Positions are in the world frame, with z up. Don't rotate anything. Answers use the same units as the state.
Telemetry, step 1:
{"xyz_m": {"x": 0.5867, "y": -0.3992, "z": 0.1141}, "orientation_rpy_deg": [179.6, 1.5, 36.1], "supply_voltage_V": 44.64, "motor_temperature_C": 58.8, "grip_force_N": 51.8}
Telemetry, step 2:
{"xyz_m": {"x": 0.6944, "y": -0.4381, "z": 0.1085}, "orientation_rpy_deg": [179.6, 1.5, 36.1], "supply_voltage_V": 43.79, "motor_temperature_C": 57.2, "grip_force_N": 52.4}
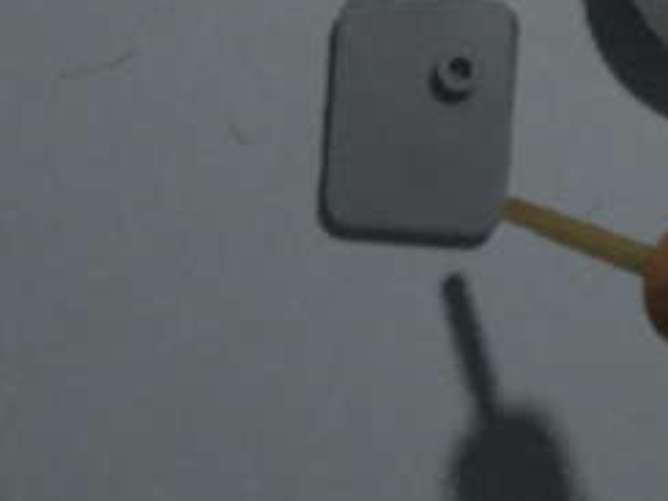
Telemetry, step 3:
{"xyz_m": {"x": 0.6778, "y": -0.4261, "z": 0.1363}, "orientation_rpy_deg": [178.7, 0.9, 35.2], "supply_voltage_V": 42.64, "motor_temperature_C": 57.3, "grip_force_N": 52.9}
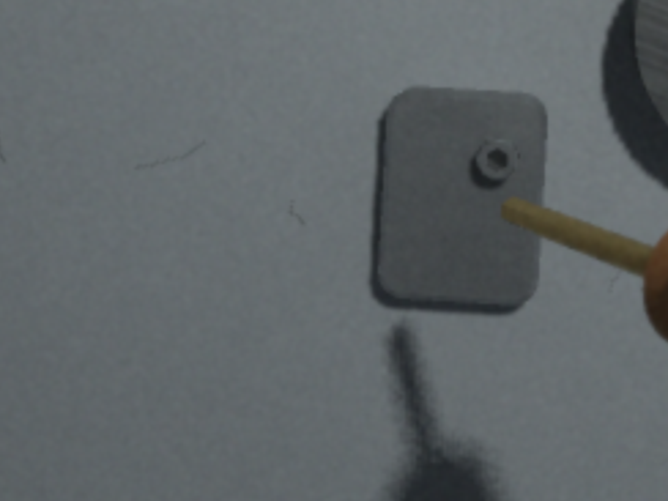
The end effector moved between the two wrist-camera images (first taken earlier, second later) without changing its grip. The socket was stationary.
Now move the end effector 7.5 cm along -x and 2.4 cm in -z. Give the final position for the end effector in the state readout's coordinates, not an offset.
{"x": 0.6028, "y": -0.4261, "z": 0.1123}
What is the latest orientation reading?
[178.7, 0.9, 35.2]
